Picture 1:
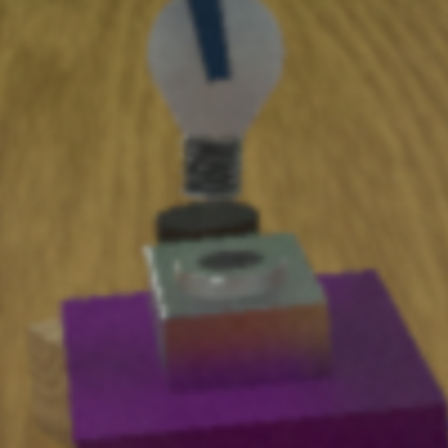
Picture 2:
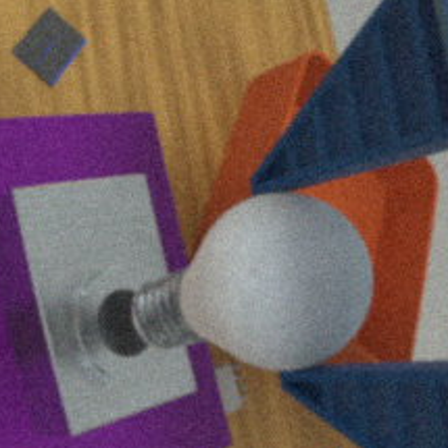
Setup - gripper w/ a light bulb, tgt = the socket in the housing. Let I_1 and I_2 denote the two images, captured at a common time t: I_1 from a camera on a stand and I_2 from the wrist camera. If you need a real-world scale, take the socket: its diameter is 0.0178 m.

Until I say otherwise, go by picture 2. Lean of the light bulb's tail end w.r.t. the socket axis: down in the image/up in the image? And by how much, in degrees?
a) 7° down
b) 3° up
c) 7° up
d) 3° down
b
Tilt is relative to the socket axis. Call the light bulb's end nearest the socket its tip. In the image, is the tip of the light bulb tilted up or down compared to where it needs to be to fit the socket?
down
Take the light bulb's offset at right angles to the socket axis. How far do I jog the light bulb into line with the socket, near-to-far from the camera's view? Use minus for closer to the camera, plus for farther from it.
+4 mm
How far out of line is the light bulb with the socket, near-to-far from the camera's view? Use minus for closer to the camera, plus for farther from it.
-4 mm
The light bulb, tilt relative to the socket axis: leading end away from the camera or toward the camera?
Toward
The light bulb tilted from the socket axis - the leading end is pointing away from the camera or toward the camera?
Toward
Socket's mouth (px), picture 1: (230, 260)
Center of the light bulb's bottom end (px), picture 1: (211, 194)
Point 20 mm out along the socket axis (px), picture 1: (224, 187)
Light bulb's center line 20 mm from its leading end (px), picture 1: (213, 120)
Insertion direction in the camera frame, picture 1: [0.09, 0.98, 0.19]
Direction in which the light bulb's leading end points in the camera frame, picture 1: [-0.02, 0.99, 0.15]
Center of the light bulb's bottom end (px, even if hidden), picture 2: (157, 315)
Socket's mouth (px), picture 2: (126, 322)
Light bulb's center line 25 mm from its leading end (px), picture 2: (234, 294)
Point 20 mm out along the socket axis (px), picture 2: (172, 313)
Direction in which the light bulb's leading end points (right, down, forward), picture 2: [-0.77, 0.19, 0.61]
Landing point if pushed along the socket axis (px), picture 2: (114, 323)
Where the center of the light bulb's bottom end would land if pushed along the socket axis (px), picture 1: (217, 260)
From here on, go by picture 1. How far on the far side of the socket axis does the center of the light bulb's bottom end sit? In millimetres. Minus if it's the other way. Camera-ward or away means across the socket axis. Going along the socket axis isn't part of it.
0
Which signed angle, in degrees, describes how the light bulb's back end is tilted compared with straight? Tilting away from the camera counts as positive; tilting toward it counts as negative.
+3°
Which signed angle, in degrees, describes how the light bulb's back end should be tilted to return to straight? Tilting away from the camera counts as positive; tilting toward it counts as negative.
-3°
